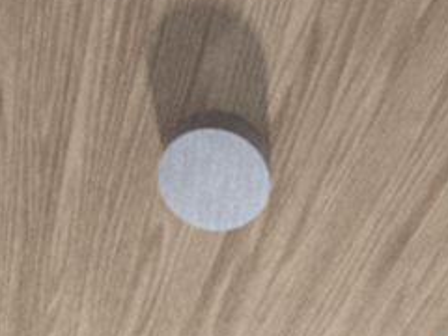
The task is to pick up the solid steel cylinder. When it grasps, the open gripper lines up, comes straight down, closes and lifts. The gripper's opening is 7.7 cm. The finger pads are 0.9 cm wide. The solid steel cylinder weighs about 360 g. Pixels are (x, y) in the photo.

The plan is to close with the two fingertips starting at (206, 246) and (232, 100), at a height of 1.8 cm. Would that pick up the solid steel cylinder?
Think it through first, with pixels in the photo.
Way in: clear.
The fingers overlap it by 0.3 cm from their tips.
Width at the pads: 5.1 cm
Once gripped, the pads press on it head-on.
Weight: about 360 g
Center of mass: (215, 172), 0.2 cm horizontally from the middle of where it's gripped
The pads can hold that.
Answer: Yes
